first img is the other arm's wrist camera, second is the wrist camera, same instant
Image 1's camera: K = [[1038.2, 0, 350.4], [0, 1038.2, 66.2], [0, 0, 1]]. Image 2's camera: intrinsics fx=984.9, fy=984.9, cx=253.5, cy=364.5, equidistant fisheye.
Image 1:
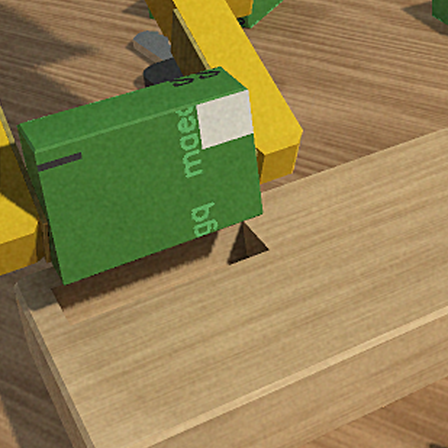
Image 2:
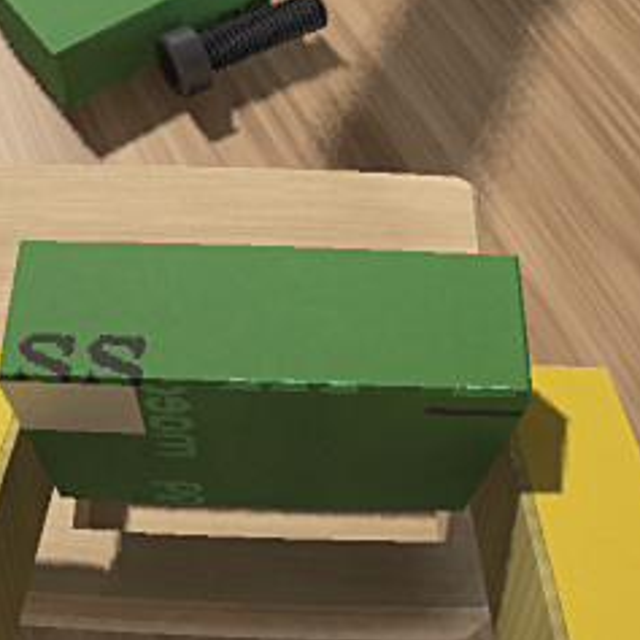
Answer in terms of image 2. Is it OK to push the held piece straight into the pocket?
Yes. It's lined up and straight, so slide it straight in.
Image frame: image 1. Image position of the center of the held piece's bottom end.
(156, 234)
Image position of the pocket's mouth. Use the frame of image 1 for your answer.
(162, 269)
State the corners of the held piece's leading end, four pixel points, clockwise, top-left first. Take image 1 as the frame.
(46, 254), (237, 188), (263, 215), (64, 287)
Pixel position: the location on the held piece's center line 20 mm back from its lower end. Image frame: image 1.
(138, 130)
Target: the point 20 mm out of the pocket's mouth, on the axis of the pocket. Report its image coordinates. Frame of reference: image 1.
(144, 168)
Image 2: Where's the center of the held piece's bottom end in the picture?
(263, 449)
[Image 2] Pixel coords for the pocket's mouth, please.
(264, 478)
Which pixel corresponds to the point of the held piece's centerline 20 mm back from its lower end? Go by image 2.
(266, 343)
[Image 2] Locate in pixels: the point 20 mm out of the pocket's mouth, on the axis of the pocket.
(267, 389)
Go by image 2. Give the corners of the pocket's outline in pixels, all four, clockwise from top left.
(84, 414), (447, 426), (452, 541), (72, 528)
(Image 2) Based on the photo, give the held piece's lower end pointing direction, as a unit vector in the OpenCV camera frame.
[0.00, 0.44, 0.90]
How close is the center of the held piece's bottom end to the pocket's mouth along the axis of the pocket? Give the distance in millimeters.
7.1 mm
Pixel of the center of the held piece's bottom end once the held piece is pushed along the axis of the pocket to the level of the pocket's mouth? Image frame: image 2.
(262, 476)
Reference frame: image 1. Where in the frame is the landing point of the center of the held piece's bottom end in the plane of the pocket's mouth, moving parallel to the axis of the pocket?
(162, 269)
